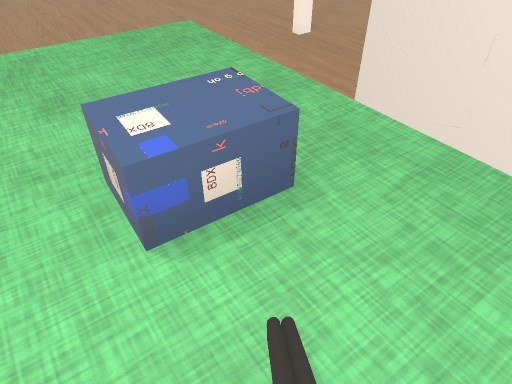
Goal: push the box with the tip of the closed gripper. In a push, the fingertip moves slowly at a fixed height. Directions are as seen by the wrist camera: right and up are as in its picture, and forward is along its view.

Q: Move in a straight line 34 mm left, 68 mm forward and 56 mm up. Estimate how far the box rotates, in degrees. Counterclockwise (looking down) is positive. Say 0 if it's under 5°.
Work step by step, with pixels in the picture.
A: The push goes from (280, 331) to (206, 174).
In the picture, it goes mostly up.
The center of mass is at (194, 148). Projected to the push's height, it's at (196, 163).
The push's line passes through the center of mass.
Pushing up, through the center of mass, slides it with almost no turn.
Answer: 0

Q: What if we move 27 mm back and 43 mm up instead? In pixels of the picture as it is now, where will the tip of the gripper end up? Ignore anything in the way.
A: (287, 205)

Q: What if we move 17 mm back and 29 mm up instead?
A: (284, 254)
